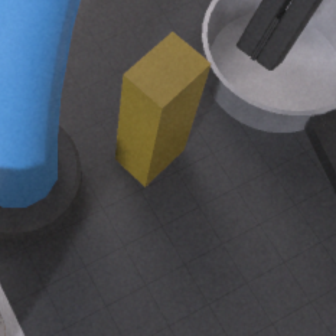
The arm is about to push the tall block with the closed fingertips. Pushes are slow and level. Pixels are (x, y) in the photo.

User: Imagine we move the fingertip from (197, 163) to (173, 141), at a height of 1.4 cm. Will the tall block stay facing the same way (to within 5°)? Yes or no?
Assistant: No
